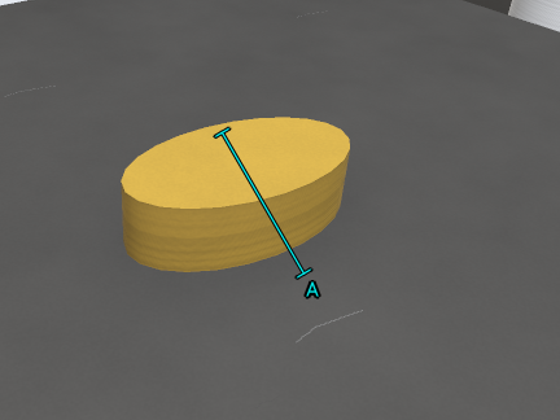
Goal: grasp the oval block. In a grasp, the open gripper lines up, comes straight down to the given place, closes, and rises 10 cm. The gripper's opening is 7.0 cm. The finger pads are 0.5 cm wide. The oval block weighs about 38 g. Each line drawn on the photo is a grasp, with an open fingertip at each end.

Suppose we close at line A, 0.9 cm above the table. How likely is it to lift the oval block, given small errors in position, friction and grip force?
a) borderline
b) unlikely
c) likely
c
